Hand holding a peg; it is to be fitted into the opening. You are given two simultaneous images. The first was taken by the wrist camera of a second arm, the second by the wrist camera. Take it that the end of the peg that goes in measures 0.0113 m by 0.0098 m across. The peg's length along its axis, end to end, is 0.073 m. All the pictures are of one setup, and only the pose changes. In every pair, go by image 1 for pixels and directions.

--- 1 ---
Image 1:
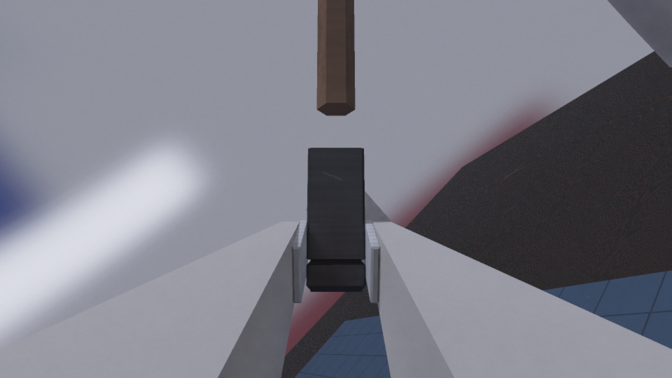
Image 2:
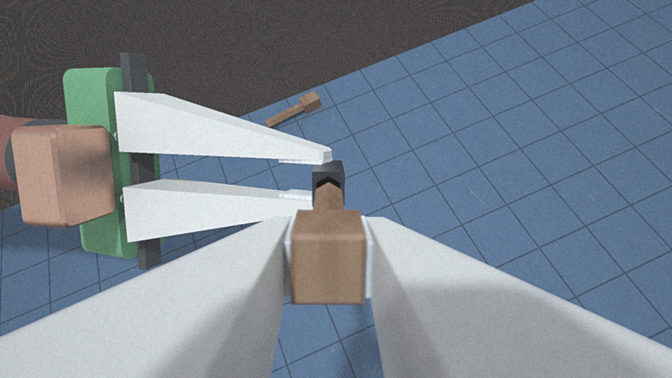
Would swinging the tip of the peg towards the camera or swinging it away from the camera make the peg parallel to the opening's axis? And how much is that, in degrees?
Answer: 0 degrees
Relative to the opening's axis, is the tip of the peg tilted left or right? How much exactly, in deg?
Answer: 0 degrees
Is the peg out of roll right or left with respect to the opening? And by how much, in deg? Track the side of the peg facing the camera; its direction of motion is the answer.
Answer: 0 degrees
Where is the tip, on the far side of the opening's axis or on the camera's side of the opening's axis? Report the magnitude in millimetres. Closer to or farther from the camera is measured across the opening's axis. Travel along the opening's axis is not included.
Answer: 0 mm
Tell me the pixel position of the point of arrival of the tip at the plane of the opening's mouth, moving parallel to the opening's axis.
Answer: [336, 154]

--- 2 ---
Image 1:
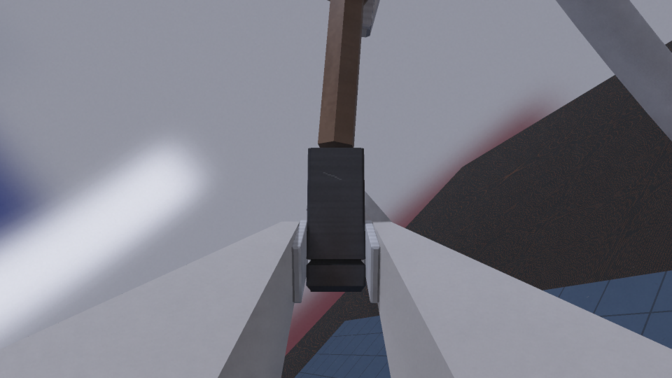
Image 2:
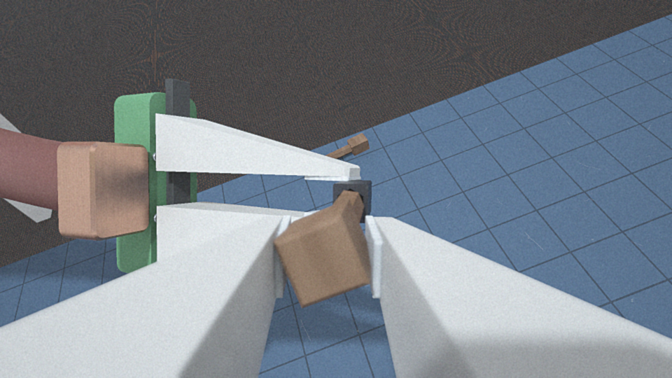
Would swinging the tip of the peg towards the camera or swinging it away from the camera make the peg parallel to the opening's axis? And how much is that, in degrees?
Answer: 1 degree away
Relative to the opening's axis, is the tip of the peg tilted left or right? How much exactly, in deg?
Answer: 4 degrees left
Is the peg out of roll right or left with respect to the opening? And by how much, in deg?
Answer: 23 degrees right
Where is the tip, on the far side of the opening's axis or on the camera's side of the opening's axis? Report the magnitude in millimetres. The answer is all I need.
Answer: 0 mm
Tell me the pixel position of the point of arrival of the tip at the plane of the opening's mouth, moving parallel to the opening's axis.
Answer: [336, 154]

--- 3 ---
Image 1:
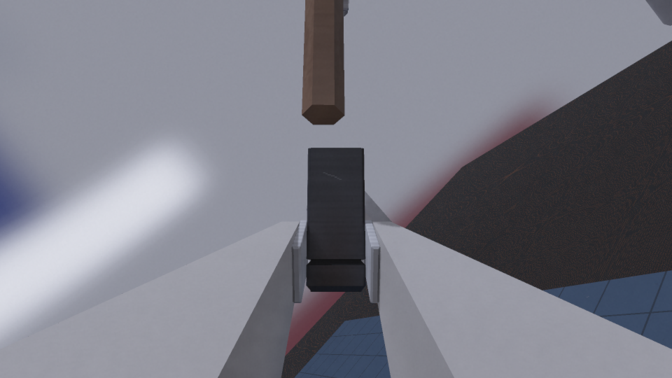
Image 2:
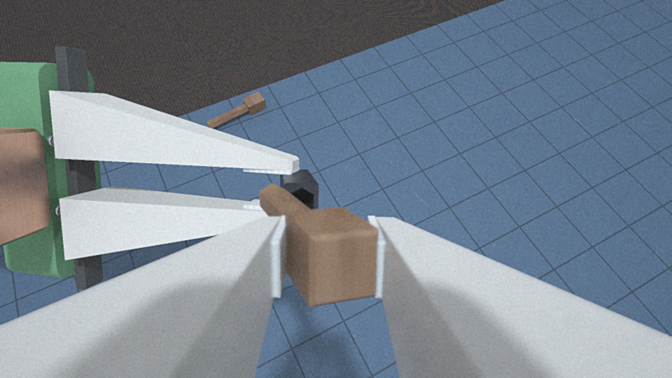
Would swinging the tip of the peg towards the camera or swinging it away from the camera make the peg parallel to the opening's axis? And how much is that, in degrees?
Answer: 11 degrees away
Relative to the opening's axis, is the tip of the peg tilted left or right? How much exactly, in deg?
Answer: 0 degrees
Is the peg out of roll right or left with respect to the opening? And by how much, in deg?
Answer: 1 degree right
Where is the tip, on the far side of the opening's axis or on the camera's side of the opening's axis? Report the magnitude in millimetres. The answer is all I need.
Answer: 12 mm to the camera's side
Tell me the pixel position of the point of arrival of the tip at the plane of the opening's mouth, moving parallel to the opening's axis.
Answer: [323, 142]

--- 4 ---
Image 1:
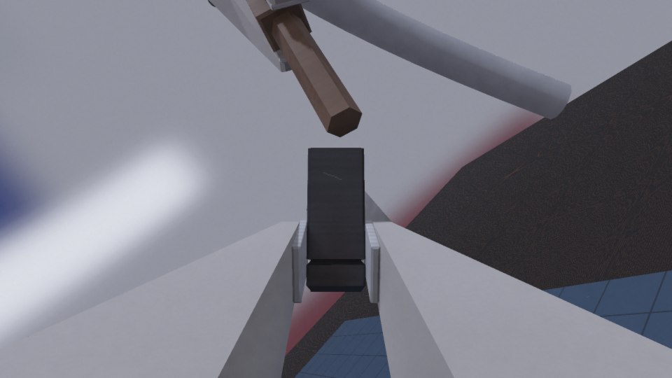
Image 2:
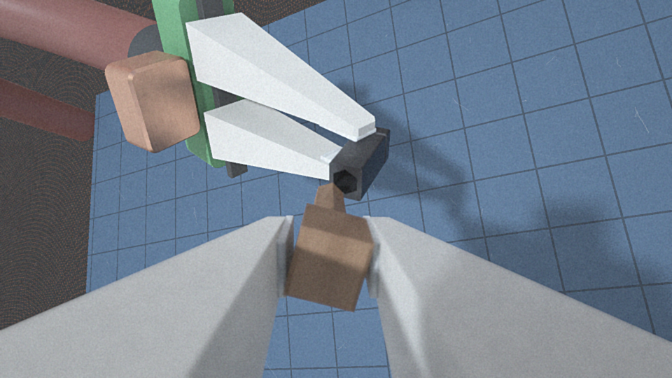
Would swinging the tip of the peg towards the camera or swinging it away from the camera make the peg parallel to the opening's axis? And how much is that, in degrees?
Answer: 24 degrees away
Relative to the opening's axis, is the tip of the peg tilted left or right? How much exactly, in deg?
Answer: 23 degrees right
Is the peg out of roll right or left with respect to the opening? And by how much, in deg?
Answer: 11 degrees left
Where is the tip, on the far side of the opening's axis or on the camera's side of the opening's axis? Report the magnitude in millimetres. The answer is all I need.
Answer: 3 mm to the camera's side
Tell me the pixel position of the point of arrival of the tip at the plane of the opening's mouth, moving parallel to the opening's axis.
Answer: [344, 151]

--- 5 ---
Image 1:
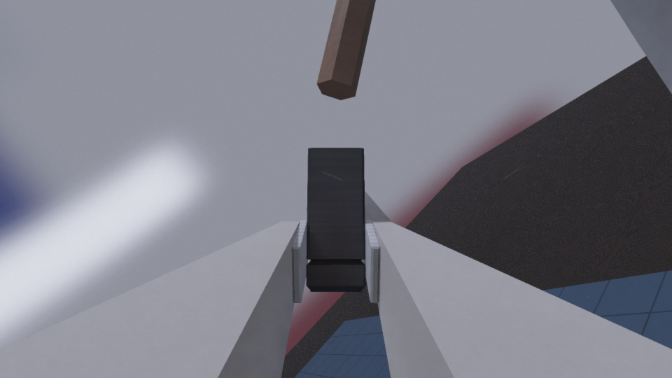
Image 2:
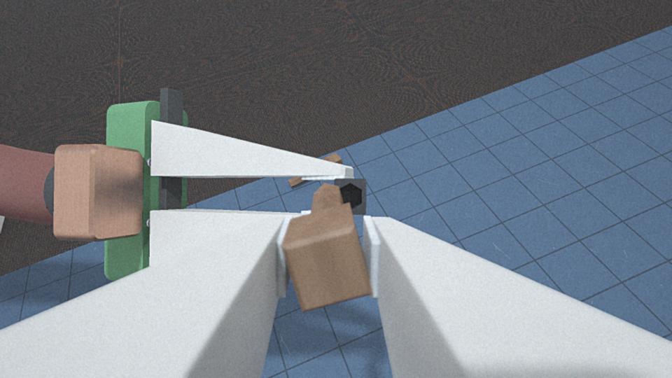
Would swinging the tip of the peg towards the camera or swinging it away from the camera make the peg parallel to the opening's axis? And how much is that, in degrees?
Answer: 3 degrees away
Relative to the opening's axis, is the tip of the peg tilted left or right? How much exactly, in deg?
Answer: 12 degrees left
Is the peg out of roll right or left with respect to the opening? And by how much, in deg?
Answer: 16 degrees right
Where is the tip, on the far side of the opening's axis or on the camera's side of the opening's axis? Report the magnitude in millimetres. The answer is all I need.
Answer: 8 mm to the camera's side
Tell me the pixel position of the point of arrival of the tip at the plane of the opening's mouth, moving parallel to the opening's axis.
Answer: [336, 146]

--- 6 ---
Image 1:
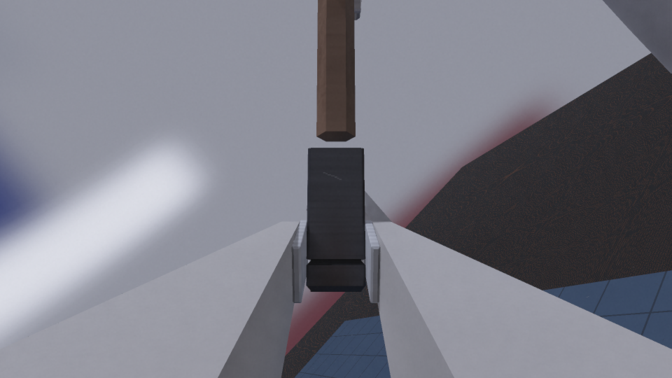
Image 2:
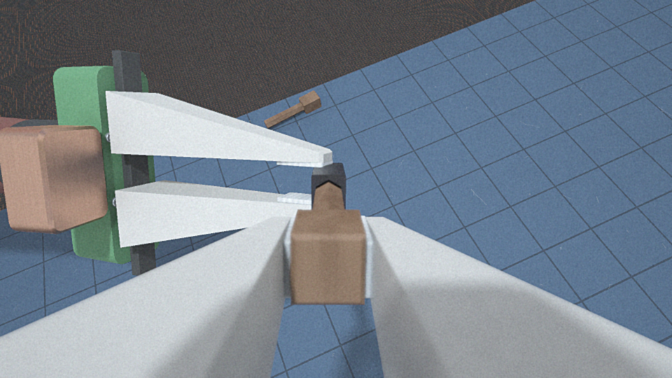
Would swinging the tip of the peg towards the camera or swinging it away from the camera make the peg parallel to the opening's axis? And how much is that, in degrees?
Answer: 0 degrees
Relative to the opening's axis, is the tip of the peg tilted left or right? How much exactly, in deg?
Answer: 0 degrees
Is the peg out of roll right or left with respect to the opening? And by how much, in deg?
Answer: 0 degrees
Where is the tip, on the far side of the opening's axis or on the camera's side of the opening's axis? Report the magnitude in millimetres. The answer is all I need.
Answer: 0 mm
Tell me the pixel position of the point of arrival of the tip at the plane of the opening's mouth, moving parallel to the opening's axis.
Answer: [336, 154]
